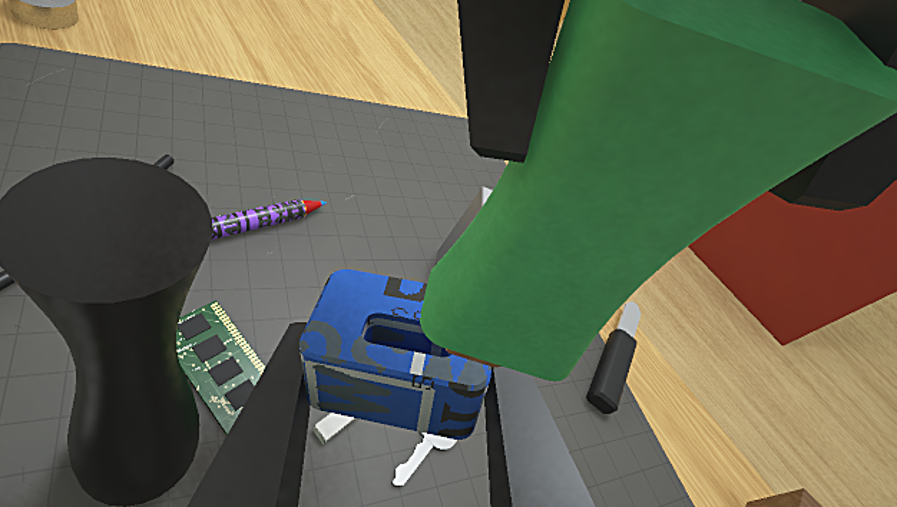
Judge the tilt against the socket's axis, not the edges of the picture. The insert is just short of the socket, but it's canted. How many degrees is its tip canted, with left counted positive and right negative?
+11°
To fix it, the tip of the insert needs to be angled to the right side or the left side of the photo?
It needs to be angled to the right side.
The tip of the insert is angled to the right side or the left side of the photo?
It is angled to the left side.
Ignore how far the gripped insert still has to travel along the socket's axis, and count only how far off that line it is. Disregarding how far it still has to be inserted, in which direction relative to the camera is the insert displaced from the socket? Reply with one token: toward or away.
toward
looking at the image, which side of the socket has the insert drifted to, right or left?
right
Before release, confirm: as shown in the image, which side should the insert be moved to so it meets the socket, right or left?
Left
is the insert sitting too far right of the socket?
yes
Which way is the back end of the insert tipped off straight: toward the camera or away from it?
The back end is tipped toward the camera.
